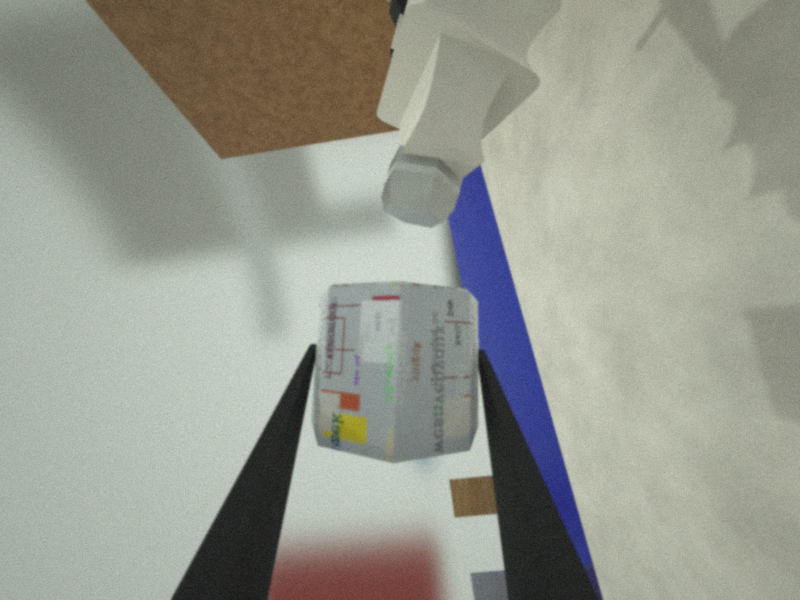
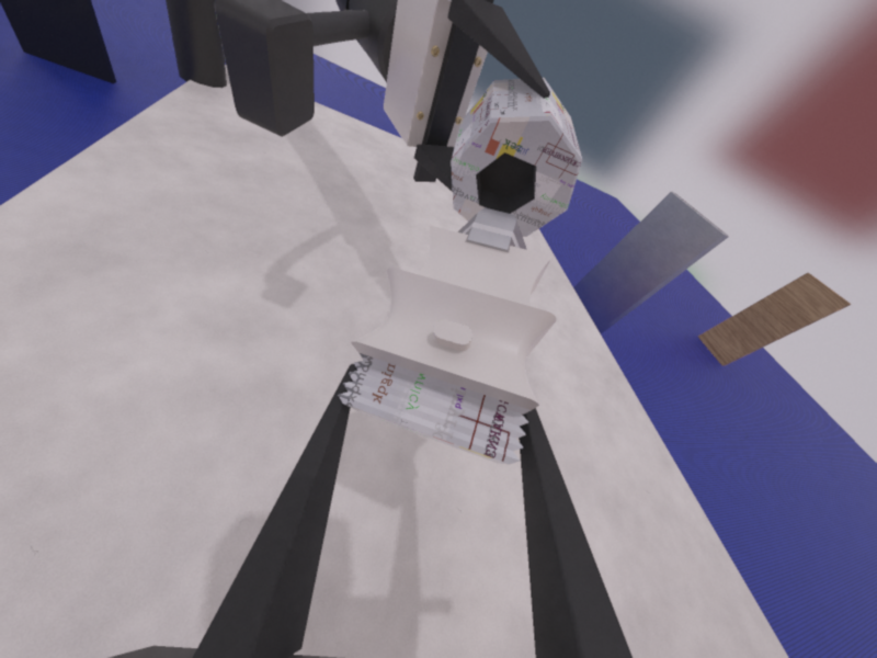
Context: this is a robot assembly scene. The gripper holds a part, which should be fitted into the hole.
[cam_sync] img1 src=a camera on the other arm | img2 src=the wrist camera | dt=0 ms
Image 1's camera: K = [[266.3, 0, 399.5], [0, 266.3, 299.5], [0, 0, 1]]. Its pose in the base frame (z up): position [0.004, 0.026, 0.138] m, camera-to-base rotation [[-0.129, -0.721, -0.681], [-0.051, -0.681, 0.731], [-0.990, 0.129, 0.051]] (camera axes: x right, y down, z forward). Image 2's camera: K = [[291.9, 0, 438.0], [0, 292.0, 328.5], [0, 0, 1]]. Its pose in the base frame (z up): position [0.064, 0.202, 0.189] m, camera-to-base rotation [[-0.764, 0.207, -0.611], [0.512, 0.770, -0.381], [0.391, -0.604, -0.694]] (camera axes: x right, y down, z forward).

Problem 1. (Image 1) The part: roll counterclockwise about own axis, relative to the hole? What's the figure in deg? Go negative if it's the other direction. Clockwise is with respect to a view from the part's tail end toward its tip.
16
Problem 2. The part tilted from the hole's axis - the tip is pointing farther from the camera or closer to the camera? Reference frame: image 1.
farther
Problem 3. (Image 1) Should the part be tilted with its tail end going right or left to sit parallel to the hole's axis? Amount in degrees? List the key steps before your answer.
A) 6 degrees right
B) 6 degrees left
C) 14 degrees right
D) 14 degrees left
Tip at (412, 216)
50 mm back along its center line: (445, 99)
If it were straight, that would be at (415, 107)
The difference has a component of 27.9 px right
At about 2.36 px/mm, that's 27.9 / 2.36 = 11.8 mm
Its tail end leans asin(11.8 / 50) = 14° that way, so its tip points left
So: D
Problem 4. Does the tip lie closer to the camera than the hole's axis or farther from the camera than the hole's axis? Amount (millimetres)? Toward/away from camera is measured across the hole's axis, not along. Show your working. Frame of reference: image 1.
Image 1: tip at (412, 216), hole at (400, 295)
Image 2: tip at (495, 230), hole at (505, 187)
Let g be the gap along the axis, d the offset away from image 1's camera, and s the offset to the right in image 1
s ≈ 3.8 mm
In image 1 it looks 32.8 mm out along the axis: 0.99 g - 0.15 d = 32.8
In image 2 it looks -4.3 mm across the axis (right is positive): 0.88 d - 0.48 s = -4.3
Solving: g = 32.7 mm, d = -2.8 mm
So: 2.8 mm closer
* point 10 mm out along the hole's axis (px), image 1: (401, 271)
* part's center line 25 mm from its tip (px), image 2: (480, 274)
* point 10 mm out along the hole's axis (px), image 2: (505, 197)
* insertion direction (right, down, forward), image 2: [0.14, -0.81, 0.57]
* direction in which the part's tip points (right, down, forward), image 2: [0.33, -0.87, 0.38]
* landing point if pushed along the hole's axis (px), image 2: (497, 191)
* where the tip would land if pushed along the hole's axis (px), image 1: (410, 294)
